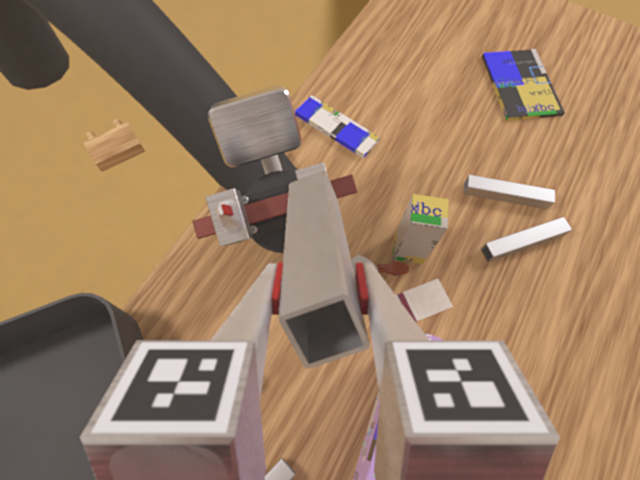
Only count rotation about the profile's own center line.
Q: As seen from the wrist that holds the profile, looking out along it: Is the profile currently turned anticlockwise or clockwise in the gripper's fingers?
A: Anticlockwise
